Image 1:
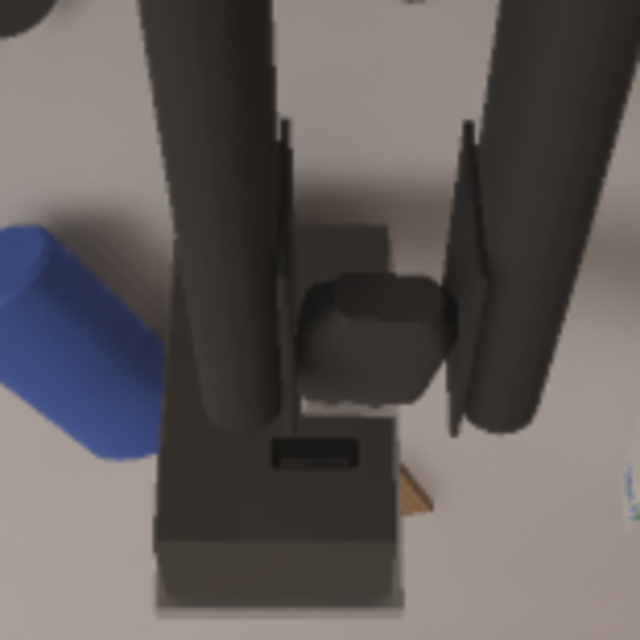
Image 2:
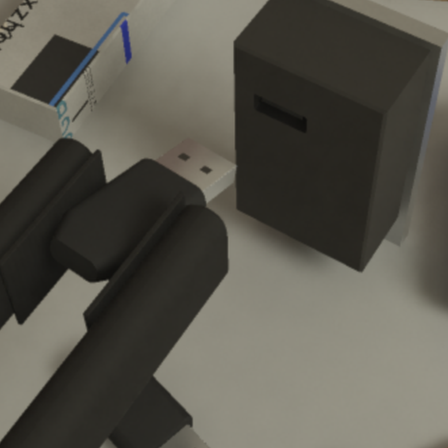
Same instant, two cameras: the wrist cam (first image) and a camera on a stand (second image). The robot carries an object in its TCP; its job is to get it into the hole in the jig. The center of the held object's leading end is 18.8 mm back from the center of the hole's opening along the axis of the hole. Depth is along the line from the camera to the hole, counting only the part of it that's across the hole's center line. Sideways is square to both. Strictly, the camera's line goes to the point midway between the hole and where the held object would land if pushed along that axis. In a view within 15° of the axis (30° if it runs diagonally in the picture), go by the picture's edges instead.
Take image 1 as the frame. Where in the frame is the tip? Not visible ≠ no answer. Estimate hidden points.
[348, 399]
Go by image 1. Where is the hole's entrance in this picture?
[315, 453]
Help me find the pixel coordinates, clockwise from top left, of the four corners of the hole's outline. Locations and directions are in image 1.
[271, 438], [358, 438], [359, 468], [270, 468]
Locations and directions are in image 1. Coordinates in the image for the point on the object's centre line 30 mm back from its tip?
[377, 327]
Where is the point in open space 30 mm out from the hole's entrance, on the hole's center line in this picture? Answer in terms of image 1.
[313, 332]
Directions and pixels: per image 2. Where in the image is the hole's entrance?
[279, 113]
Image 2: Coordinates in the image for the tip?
[211, 159]
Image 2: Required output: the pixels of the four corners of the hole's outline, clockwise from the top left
[253, 93], [307, 118], [306, 134], [253, 109]
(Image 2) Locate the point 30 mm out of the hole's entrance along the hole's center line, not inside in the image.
[199, 217]
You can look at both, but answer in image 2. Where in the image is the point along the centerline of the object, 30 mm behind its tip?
[110, 233]
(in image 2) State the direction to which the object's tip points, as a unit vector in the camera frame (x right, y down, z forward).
[0.58, -0.45, 0.68]
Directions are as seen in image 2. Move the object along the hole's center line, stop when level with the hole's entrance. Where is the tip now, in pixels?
[261, 96]
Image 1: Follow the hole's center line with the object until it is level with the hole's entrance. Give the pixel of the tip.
[346, 469]
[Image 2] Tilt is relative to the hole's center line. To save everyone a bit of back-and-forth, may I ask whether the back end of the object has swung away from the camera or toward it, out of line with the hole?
Toward
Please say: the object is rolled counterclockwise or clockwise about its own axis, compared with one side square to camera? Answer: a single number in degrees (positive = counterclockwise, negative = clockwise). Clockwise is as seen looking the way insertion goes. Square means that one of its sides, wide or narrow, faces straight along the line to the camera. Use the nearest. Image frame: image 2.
32
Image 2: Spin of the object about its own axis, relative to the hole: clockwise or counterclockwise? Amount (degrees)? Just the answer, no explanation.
0°
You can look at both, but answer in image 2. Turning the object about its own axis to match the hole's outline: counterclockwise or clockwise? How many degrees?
0°
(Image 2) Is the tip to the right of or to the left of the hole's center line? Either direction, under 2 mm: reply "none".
left
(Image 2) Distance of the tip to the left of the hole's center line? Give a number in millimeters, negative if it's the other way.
5
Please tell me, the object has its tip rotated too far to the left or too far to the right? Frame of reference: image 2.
Too far to the right.
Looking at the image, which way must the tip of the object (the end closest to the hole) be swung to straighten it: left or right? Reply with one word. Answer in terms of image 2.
left
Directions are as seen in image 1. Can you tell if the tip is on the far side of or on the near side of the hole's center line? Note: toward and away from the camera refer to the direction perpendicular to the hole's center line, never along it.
near side
